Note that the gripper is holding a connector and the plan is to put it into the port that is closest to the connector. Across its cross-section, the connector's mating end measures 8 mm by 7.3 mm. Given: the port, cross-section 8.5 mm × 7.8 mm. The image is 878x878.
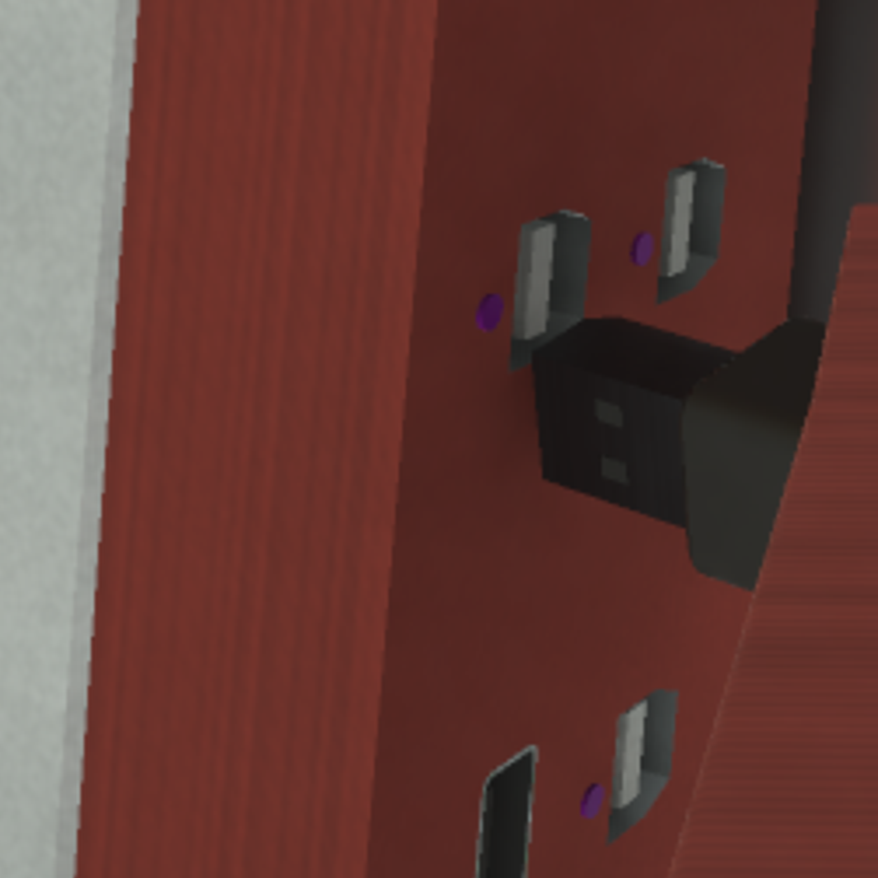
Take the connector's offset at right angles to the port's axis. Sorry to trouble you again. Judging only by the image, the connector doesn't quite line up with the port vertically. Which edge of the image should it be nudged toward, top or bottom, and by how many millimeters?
Top, 5.2 mm
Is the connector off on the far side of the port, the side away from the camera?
Yes
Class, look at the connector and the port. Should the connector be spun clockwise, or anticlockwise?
clockwise
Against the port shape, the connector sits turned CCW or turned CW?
CCW
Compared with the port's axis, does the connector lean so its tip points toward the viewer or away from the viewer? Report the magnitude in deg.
9° away
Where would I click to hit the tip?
[576, 386]
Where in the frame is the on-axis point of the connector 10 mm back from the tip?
[715, 430]
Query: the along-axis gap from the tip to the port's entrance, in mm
2.2
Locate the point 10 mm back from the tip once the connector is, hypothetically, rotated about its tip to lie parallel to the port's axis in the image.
[732, 423]
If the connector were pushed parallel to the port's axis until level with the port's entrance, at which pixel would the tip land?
[543, 378]
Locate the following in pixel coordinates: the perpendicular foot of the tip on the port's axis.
[585, 291]
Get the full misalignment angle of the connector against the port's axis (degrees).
10
